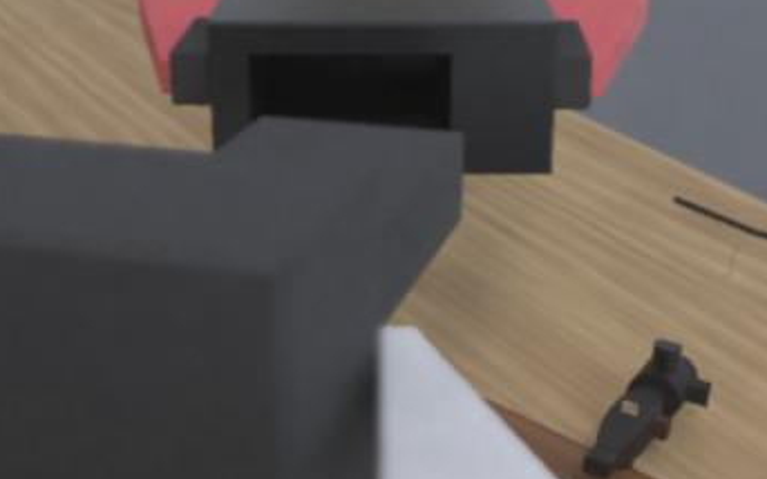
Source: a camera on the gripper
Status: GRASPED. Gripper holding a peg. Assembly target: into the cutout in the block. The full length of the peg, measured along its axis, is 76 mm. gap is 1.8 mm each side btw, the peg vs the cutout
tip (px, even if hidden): (364, 164)
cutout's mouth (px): (350, 103)
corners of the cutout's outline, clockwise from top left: (247, 54), (452, 54), (450, 151), (251, 151)
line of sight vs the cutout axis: 15°
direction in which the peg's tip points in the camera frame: [0.28, -0.38, 0.88]
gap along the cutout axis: 32.3 mm
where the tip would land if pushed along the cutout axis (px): (367, 96)
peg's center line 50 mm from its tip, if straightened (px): (358, 328)
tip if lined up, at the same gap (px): (345, 172)
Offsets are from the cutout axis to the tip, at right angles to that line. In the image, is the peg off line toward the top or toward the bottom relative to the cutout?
Toward the top
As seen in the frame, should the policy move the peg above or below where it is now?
Below
